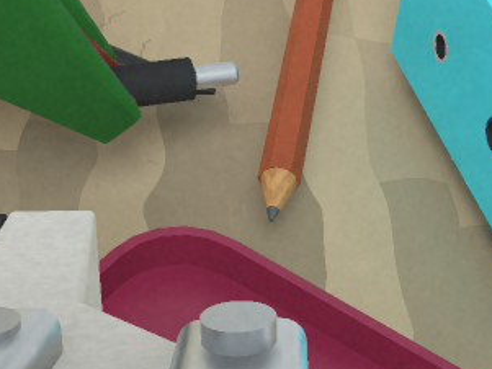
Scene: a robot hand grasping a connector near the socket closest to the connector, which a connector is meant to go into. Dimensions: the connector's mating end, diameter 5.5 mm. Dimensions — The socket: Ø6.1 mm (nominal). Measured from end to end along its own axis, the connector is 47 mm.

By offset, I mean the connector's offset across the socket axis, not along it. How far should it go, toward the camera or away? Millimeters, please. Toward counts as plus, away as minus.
+3 mm
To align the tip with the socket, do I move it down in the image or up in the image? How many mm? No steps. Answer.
0 mm
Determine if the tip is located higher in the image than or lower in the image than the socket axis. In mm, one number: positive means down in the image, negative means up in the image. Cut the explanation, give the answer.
0
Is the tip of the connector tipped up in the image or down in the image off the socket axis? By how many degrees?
0°
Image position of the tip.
(236, 72)
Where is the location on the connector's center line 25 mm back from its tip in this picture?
(130, 86)
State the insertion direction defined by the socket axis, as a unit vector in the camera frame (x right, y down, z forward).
[0.95, -0.14, 0.29]
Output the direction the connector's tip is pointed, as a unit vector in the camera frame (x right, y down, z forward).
[0.94, -0.15, 0.29]
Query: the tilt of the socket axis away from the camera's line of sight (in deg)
66°
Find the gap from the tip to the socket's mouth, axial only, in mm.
51 mm
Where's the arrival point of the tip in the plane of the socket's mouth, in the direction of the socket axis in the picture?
(435, 48)
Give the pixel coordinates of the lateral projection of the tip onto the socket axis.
(239, 70)
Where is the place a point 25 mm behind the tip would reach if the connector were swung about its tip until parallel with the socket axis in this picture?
(130, 85)
